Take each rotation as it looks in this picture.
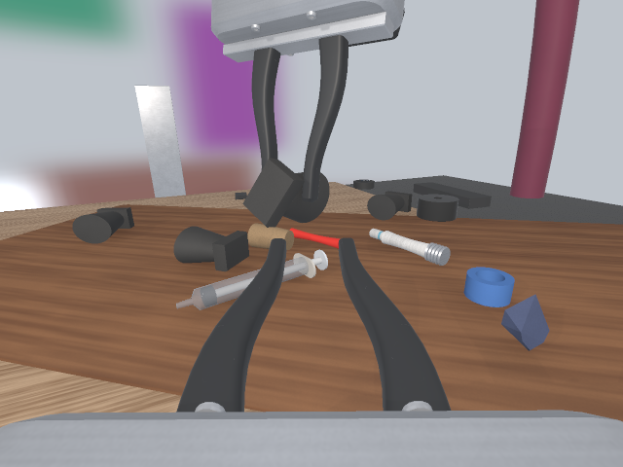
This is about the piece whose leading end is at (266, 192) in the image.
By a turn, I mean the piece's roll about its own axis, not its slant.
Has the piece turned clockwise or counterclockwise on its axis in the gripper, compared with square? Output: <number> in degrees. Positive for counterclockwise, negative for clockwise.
-31
